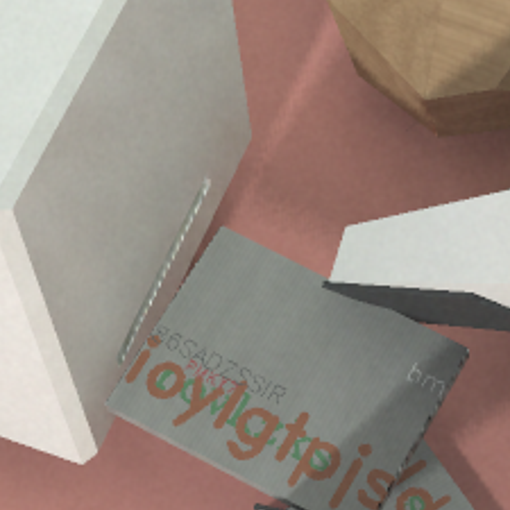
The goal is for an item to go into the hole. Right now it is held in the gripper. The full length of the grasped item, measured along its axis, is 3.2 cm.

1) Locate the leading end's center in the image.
(164, 315)
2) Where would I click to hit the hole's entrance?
(164, 268)
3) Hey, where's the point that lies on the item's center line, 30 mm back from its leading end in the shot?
(401, 436)
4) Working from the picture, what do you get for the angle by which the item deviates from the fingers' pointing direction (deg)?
45 degrees
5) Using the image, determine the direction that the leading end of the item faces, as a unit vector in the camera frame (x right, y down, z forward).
[-0.89, -0.41, 0.22]
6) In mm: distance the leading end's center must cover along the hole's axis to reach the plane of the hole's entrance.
3.0 mm
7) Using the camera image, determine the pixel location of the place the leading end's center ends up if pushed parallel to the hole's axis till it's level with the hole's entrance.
(139, 307)
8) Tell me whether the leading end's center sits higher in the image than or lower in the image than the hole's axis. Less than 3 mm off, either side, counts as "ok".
lower
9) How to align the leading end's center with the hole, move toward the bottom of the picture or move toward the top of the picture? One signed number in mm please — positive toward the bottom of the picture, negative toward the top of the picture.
-5.0
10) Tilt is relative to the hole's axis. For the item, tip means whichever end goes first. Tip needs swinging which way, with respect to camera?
Toward the camera.
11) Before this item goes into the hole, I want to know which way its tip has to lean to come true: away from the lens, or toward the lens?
Toward the lens
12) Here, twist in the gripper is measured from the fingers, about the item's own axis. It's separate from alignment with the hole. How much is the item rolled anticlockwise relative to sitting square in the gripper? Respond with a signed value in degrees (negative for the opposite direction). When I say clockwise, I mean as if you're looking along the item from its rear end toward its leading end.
-14
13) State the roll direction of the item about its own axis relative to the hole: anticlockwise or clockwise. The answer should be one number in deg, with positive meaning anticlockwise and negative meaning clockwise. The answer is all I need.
3
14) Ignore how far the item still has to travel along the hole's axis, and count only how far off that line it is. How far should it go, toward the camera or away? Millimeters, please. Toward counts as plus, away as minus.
-4.0 mm
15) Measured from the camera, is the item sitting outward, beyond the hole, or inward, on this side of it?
Inward
